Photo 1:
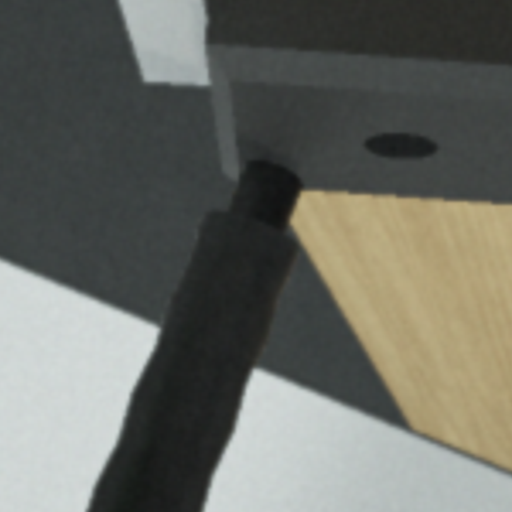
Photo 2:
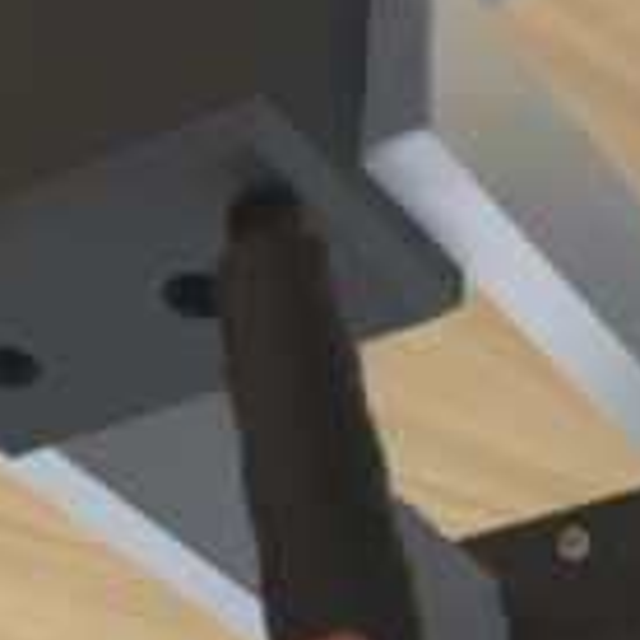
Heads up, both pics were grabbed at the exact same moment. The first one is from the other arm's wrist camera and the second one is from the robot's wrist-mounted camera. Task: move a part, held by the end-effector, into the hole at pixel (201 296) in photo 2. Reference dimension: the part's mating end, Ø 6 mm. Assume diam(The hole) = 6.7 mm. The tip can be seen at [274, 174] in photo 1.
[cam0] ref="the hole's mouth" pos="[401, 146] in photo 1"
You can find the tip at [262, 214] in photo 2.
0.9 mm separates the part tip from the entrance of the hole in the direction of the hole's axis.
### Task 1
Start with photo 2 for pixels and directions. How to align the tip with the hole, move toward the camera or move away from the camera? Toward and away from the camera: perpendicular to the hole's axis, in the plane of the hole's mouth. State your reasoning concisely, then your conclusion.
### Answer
Photo 2: tip at [262, 214], hole at [201, 296]
Photo 1: tip at [274, 174], hole at [401, 146]
Let g be the gap along the axis, d the offset away from photo 2's camera, and s the offset to the right in photo 2
s ≈ 4.1 mm
In photo 2 it looks -6.6 mm out along the axis: 0.83 g + 0.56 d - 0.01 s = -6.6
In photo 1 it looks 3.3 mm out along the axis: 0.94 g - 0.26 d - 0.24 s = 3.3
Solving: g = 0.9 mm, d = -13.1 mm
Answer: away
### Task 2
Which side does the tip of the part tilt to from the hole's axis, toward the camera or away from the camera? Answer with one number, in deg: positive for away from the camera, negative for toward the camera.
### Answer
8
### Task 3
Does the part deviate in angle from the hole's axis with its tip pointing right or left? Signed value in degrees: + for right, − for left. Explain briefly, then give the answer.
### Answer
Tip at [262, 214]
30 mm back along its center line: [332, 562]
If it were straight, that would be at [222, 599]
The difference has a component of 103.5 px right
At about 15.64 px/mm, that's 103.5 / 15.64 = 6.6 mm
Its rear end leans asin(6.6 / 30) = 13° that way, so its tip points left
Answer: -13
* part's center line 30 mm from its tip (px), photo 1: [157, 478]
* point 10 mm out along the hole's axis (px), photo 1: [395, 253]
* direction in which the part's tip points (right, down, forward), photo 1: [0.32, -0.87, 0.38]
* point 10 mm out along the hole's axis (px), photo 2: [187, 404]
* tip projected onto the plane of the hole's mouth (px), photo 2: [263, 205]
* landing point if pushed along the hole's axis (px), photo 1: [275, 165]
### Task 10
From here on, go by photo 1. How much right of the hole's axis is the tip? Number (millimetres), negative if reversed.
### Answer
-11.5
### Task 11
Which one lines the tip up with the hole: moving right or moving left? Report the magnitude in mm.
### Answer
right, 11.5 mm
